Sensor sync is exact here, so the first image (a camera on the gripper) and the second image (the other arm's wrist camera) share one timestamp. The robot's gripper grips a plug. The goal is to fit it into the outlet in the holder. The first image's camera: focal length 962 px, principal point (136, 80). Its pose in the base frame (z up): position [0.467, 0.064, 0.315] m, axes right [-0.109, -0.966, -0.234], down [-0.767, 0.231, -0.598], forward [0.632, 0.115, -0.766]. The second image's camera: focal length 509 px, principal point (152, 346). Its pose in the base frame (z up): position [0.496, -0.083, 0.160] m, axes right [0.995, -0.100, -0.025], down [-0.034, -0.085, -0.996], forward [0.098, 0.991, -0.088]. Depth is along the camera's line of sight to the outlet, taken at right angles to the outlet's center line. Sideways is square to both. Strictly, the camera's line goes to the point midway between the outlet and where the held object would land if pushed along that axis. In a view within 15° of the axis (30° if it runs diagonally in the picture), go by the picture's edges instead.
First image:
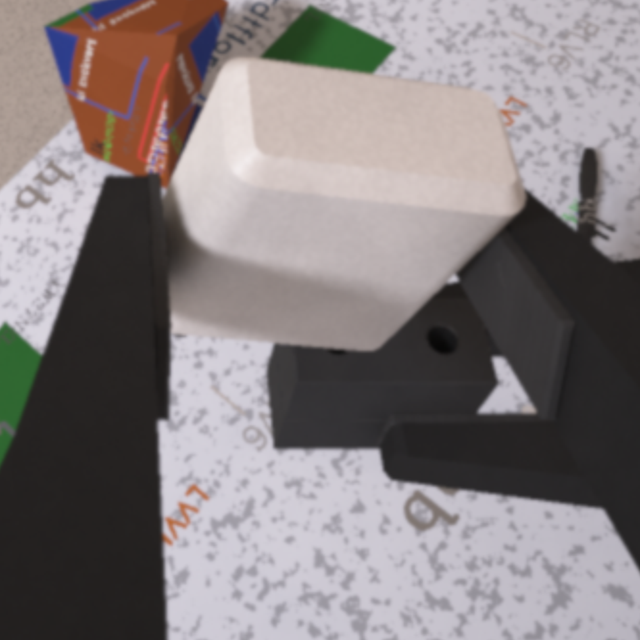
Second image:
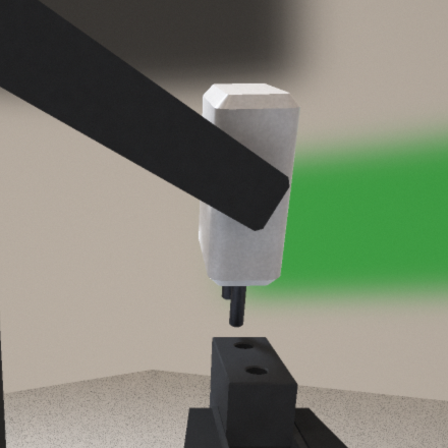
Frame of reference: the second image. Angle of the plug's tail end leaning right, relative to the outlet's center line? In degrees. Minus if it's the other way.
1.1
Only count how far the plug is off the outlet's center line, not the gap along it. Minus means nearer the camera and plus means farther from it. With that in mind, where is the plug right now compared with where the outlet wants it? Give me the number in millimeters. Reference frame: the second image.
+28 mm
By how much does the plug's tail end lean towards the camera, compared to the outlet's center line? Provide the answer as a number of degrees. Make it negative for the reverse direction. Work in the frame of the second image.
11.8
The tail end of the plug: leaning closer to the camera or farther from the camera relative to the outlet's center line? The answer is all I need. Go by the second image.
closer
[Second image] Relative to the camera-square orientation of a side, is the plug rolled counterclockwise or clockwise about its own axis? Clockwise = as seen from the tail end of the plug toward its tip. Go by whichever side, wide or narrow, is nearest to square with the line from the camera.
counterclockwise
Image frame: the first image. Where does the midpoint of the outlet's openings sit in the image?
(390, 339)
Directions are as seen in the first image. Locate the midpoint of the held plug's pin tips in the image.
(232, 331)
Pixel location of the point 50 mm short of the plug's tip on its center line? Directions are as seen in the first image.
(339, 179)
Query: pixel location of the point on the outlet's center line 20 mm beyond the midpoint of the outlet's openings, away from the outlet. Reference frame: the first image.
(415, 286)
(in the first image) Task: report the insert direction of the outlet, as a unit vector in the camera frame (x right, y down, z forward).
[-0.01, 0.64, 0.77]
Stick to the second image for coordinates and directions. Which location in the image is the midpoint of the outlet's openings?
(249, 356)
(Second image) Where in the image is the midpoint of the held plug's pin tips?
(231, 310)
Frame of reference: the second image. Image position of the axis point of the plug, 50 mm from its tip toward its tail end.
(243, 144)
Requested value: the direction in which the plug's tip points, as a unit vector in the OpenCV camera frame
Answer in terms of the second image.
[0.02, 0.86, 0.51]
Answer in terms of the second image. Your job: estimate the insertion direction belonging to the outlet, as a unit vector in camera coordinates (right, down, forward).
[0.00, 0.95, 0.33]
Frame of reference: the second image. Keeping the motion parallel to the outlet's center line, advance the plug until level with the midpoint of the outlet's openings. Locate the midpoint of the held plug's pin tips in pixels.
(231, 326)
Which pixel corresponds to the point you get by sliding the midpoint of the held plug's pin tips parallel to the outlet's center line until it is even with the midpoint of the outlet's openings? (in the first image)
(229, 344)
